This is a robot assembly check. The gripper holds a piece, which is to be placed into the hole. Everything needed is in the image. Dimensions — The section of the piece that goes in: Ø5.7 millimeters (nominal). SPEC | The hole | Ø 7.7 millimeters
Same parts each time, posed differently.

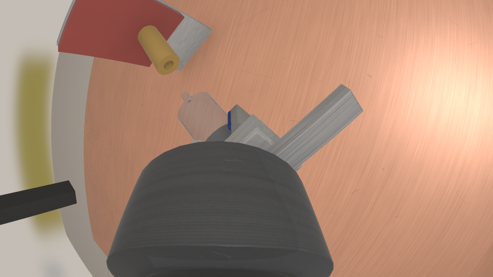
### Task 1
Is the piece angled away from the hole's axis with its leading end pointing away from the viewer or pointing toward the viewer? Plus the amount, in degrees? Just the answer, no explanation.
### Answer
away, 3 degrees
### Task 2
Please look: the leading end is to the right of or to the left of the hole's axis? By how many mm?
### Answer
left, 2.9 mm
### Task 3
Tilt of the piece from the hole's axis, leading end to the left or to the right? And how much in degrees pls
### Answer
left, 3 degrees
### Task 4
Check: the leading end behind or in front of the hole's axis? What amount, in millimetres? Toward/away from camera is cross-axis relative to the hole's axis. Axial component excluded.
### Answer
in front, 0.4 mm
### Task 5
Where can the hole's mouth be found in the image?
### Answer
(168, 65)
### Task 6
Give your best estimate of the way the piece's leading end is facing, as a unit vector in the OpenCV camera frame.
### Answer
[-0.64, -0.72, 0.25]

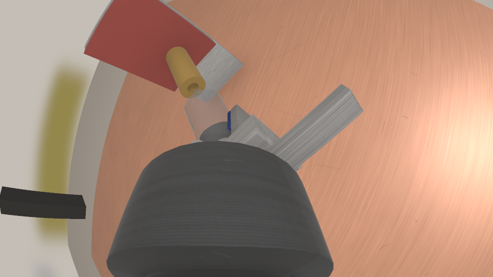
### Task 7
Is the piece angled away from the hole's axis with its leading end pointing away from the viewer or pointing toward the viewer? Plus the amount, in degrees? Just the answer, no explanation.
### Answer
toward, 1 degree
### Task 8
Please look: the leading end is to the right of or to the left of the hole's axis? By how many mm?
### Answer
right, 1.0 mm
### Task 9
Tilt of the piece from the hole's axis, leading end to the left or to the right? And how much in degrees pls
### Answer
right, 3 degrees
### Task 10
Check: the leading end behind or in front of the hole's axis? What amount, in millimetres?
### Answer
behind, 1.9 mm
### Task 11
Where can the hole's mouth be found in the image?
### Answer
(193, 87)
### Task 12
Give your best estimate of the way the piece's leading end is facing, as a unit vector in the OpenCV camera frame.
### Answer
[-0.45, -0.78, 0.44]

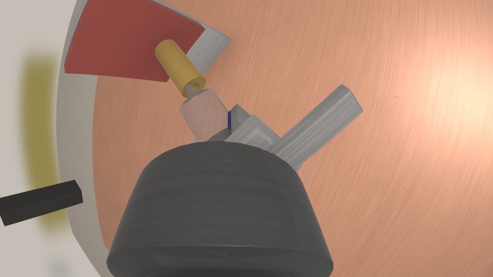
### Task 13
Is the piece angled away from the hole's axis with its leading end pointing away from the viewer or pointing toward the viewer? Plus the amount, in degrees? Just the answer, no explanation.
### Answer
toward, 4 degrees
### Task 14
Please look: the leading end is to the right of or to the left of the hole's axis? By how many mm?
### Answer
left, 2.6 mm
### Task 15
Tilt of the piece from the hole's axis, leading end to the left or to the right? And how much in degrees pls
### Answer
right, 4 degrees
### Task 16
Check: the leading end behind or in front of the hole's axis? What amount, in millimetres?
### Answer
in front, 5.0 mm
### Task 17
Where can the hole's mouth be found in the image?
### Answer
(194, 87)
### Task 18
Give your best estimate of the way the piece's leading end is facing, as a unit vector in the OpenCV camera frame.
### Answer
[-0.55, -0.82, 0.15]

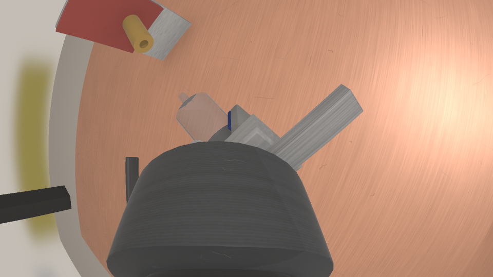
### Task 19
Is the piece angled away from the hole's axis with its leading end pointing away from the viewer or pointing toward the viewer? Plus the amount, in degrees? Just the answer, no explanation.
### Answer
toward, 2 degrees
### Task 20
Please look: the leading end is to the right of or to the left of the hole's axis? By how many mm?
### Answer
right, 2.7 mm
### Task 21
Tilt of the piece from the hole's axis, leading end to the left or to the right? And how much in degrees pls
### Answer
left, 6 degrees
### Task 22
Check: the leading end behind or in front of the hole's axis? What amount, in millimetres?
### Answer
in front, 1.7 mm
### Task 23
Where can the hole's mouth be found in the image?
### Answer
(143, 44)
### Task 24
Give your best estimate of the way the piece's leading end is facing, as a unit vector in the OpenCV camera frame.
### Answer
[-0.68, -0.71, 0.19]

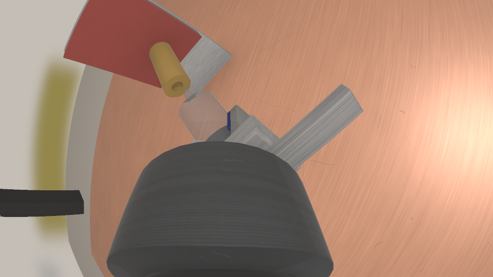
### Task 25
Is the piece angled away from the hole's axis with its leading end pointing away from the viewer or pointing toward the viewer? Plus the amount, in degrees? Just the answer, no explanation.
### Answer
toward, 9 degrees
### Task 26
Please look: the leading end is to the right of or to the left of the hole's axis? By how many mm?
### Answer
right, 3.2 mm
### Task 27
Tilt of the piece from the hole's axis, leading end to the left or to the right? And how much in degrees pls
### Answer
left, 6 degrees
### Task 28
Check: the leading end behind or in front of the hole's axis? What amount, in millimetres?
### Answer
behind, 3.2 mm
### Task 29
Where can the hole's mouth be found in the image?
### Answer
(177, 86)
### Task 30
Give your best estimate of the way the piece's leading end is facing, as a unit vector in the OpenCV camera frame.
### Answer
[-0.61, -0.77, 0.22]

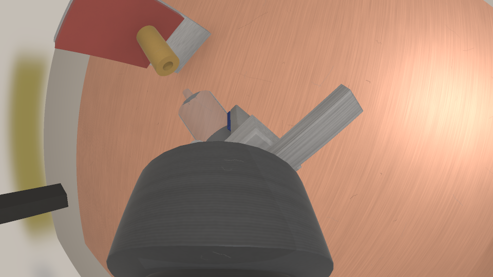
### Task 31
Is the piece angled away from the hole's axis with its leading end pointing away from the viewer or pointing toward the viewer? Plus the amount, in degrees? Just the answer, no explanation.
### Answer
0 degrees
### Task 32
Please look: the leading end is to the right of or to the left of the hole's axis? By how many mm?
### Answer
0.0 mm
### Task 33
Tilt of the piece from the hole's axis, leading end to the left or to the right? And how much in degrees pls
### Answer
0 degrees
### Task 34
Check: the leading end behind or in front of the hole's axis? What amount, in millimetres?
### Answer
0.0 mm
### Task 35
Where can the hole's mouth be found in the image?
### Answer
(168, 66)
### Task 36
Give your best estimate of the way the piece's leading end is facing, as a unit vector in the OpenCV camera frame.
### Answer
[-0.61, -0.77, 0.21]

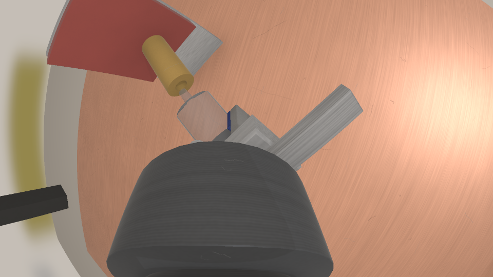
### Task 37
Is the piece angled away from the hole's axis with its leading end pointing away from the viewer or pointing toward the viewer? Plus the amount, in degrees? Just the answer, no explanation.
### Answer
toward, 7 degrees
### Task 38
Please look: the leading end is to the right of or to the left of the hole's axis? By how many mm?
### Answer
left, 1.4 mm
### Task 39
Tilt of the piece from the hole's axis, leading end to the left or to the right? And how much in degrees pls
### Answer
left, 3 degrees
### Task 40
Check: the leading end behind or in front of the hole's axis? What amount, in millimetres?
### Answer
behind, 2.9 mm
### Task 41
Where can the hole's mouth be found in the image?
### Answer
(181, 85)
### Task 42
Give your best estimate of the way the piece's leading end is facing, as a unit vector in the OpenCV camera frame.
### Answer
[-0.65, -0.76, 0.08]
